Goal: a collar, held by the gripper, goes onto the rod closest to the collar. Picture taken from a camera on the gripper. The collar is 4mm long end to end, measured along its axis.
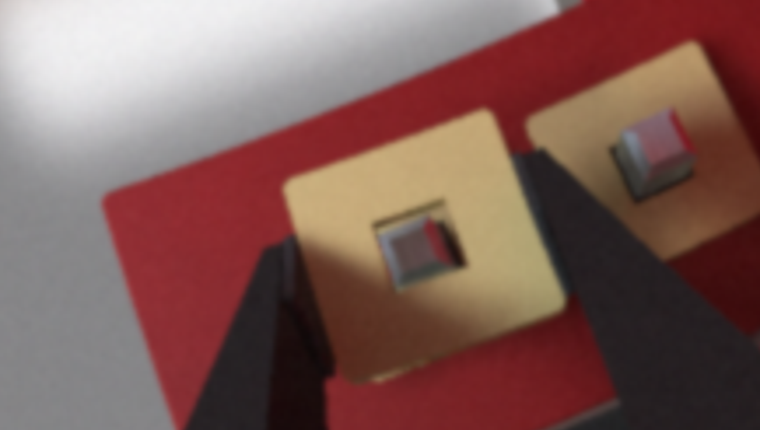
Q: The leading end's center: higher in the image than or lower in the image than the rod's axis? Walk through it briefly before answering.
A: Leading end at (423, 250), rod at (412, 249)
Gap along the axis ≈ 8.8 mm
Pushed straight on, it lands at (429, 256)
Its miss has a component of 6.9 px down in the image
Scale that way ≈ 6.03 px/mm
Offset = 6.9 / 6.03 = 1.1 mm
=> Lower
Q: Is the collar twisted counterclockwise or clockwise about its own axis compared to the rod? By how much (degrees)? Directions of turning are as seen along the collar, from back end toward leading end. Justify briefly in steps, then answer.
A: Across its leading end, its midline runs from (318, 286) to (530, 211)
Matched to the rod, that would run from (319, 291) to (528, 206)
So it's rolled about 3° clockwise
=> Clockwise, 3 degrees
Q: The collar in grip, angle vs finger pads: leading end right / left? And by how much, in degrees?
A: Can't tell exactly from this view: probably between 22 degrees left and 8 degrees right. A closer look or another angle would help.
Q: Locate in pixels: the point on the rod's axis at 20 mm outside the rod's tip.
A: (397, 235)
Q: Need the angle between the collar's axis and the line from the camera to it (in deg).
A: 15 degrees
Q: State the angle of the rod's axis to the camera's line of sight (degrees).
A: 9 degrees
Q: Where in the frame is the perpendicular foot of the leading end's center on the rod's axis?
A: (406, 244)
